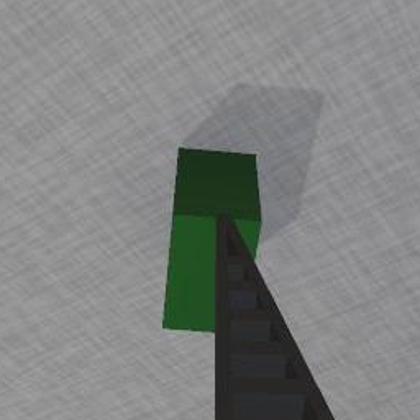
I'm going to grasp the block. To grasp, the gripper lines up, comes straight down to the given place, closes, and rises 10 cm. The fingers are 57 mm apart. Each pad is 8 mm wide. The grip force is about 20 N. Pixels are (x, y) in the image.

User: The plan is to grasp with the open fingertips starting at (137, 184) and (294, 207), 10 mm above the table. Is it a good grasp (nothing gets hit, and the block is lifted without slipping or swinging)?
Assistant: Yes.
